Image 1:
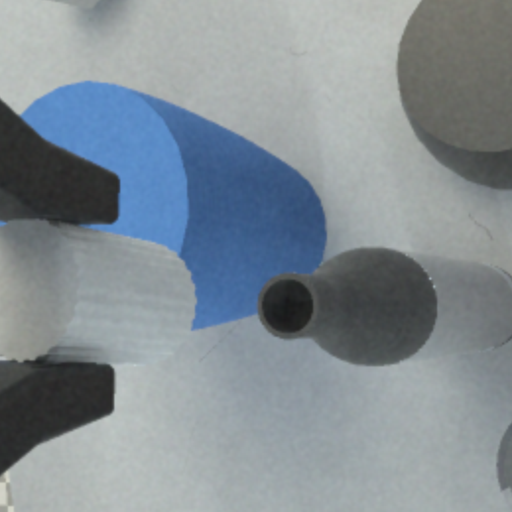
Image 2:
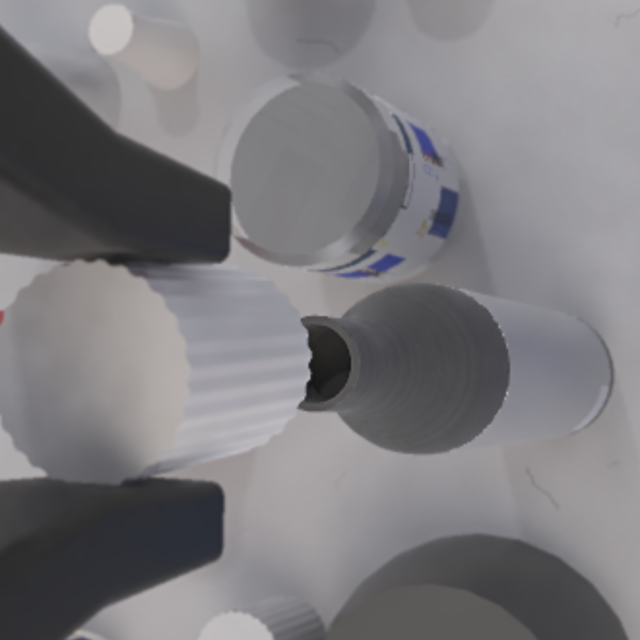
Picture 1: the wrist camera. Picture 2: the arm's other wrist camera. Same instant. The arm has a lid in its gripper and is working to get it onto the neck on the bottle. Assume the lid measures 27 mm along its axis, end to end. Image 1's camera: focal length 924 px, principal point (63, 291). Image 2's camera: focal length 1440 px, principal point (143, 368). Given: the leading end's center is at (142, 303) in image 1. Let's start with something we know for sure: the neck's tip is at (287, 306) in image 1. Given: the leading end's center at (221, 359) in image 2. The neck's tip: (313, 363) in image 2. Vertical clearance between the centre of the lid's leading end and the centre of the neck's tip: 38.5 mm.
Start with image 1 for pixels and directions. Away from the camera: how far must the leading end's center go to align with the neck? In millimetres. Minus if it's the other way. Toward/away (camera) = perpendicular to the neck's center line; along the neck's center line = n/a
-5.5
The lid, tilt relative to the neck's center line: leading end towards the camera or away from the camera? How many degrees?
1° towards
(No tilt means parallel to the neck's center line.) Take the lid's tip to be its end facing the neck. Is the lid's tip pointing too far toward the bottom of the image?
Yes
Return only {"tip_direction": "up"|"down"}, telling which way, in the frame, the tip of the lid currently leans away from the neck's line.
{"tip_direction": "down"}
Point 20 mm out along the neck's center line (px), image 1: (234, 305)
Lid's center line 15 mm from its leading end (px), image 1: (80, 295)
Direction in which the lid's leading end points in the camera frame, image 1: [0.63, 0.08, 0.77]
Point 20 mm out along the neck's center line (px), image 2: (247, 360)
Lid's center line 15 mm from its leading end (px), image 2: (153, 367)
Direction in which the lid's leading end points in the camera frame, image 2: [0.45, -0.05, 0.89]
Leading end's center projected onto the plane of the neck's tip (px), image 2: (356, 365)
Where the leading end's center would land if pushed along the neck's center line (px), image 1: (258, 304)
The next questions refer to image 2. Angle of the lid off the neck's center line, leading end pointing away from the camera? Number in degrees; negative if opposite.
1
